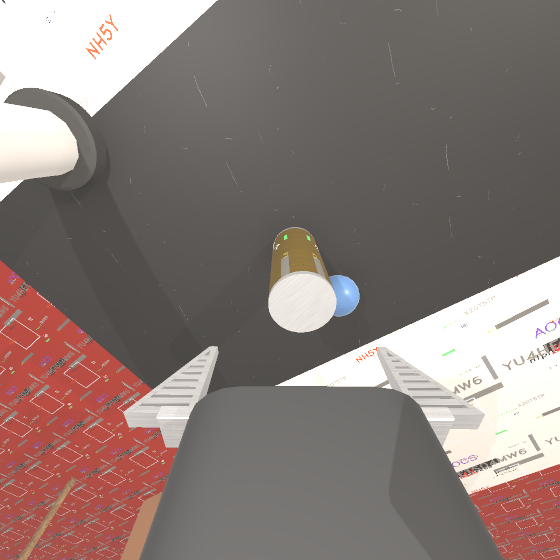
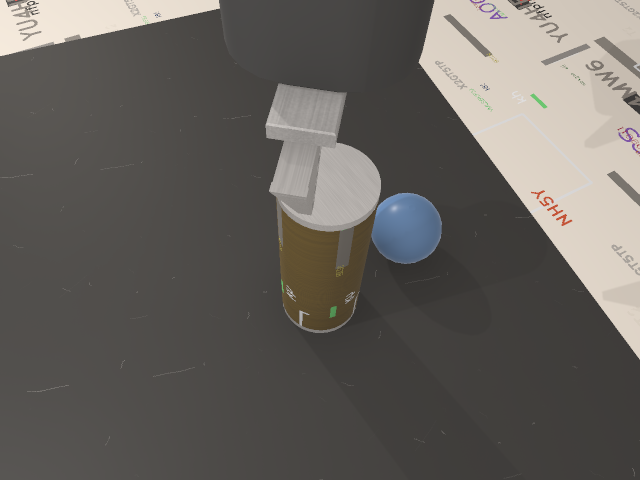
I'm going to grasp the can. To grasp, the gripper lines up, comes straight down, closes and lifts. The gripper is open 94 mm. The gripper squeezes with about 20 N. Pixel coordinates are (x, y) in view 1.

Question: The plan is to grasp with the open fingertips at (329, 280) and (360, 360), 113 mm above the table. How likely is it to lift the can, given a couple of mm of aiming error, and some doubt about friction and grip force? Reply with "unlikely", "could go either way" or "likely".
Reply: unlikely
